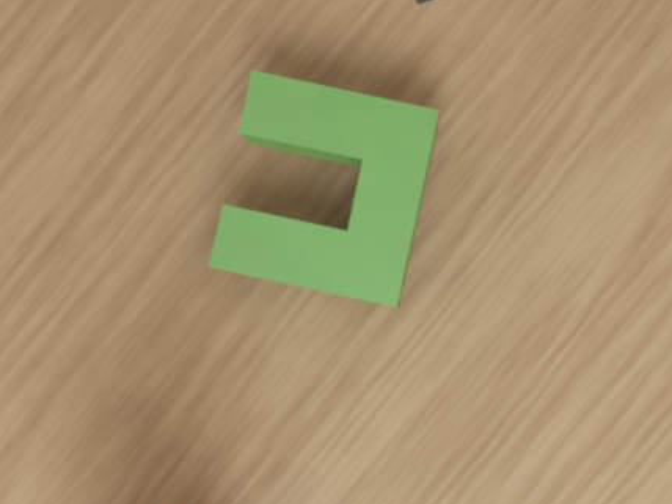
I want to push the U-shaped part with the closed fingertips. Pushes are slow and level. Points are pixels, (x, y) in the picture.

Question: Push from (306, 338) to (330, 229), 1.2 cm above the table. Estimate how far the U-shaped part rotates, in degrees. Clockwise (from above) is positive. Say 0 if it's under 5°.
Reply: 0
